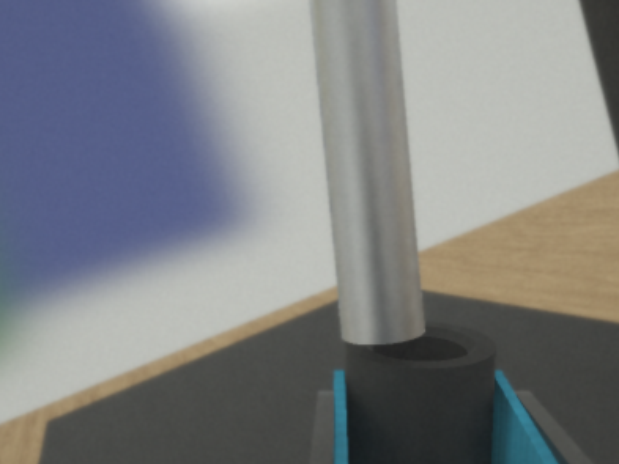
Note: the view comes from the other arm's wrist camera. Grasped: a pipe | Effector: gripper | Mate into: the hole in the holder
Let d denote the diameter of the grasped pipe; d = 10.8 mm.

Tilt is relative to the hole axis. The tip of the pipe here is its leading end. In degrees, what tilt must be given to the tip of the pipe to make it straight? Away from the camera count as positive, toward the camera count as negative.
+3°
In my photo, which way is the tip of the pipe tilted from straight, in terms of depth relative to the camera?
Toward the camera
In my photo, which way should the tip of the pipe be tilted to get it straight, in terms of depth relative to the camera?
Away from the camera
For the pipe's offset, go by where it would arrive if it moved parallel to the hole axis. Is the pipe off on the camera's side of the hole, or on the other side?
the camera's side
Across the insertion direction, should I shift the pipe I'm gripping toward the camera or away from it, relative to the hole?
I should shift it away from the camera.
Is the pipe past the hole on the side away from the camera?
No
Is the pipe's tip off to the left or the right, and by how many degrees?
The right, 6°
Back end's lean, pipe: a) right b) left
b
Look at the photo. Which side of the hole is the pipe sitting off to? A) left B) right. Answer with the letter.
A
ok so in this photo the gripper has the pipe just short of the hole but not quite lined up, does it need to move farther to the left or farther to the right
farther to the right
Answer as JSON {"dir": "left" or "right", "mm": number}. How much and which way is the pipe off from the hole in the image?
{"dir": "left", "mm": 4.9}
